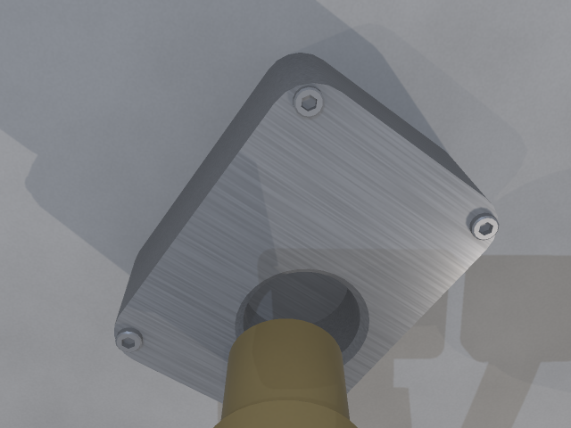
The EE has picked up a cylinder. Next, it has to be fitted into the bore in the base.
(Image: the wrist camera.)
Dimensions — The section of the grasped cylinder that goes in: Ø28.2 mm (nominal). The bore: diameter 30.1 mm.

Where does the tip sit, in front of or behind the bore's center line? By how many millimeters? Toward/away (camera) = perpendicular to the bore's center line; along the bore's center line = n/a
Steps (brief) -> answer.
Tip at (285, 357), bore at (302, 326)
Gap along the axis ≈ 5.1 mm
Pushed straight in, it lands at (284, 344)
Its miss has a component of 15.9 px away from the viewer
Scale that way ≈ 3.16 px/mm
Offset = 15.9 / 3.16 = 5.0 mm
Answer: Behind, 5.0 mm
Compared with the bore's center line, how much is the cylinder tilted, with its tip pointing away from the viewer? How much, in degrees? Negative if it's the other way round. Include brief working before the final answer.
If it were straight, the cylinder would be seen about 40° from end-on
It's seen about 43° from end-on
Its back end leans 43 - 40 = 3° away from the viewer, so its tip points toward the viewer
Answer: -3
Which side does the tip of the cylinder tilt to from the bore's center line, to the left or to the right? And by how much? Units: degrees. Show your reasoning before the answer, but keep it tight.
Tip at (285, 357)
20 mm back along its center line: (285, 421)
If it were straight, that would be at (291, 417)
The difference has a component of 6.2 px to the left
At about 4.56 px/mm, that's 6.2 / 4.56 = 1.4 mm
Its back end leans asin(1.4 / 20) = 4° that way, so its tip points to the right
Answer: Right, 4°
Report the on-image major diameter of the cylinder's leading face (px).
97 px
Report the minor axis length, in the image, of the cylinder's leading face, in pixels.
73 px
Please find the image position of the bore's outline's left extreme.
(243, 333)
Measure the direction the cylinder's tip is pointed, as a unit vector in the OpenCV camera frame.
[0.00, -0.49, 0.87]
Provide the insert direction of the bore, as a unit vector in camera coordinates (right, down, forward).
[-0.06, -0.44, 0.90]
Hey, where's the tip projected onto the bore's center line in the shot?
(304, 339)
